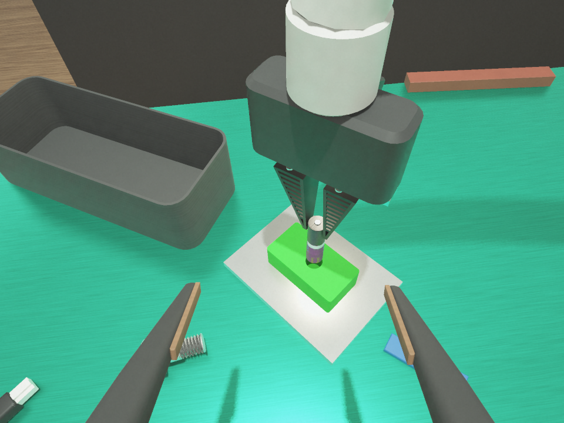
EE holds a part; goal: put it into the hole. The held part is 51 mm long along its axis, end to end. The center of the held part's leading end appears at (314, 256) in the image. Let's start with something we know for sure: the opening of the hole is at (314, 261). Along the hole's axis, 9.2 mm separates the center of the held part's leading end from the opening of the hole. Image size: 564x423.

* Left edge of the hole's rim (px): (305, 260)
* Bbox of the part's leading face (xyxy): [305, 248, 322, 263]
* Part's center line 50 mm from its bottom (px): (317, 223)
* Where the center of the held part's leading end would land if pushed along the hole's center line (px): (313, 261)
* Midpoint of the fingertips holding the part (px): (317, 229)
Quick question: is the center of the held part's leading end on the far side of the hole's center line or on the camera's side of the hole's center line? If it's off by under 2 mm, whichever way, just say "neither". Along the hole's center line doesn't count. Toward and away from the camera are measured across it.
neither
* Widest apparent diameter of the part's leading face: 17 px
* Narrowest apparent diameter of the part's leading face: 15 px
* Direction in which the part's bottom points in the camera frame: [0.02, 0.58, 0.81]
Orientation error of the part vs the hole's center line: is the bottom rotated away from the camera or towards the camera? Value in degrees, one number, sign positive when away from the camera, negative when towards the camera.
0.1
